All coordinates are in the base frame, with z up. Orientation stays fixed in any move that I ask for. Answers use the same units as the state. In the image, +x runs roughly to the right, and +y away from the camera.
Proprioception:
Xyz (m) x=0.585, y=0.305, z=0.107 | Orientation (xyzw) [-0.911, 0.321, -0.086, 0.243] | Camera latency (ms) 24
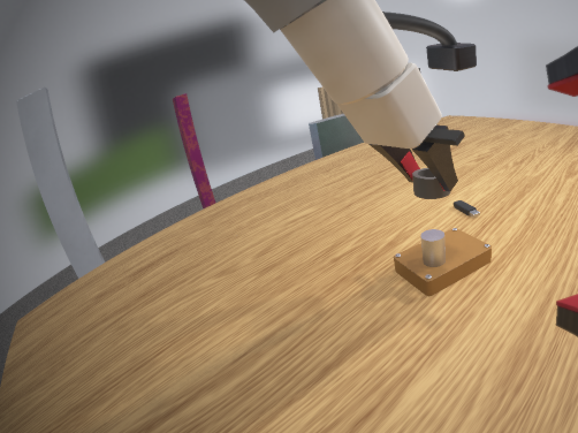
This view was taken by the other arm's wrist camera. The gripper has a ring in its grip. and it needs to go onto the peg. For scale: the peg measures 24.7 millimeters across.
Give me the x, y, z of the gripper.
x=0.585, y=0.305, z=0.107
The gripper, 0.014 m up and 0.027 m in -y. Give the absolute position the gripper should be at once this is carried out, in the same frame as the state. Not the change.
x=0.585, y=0.278, z=0.121
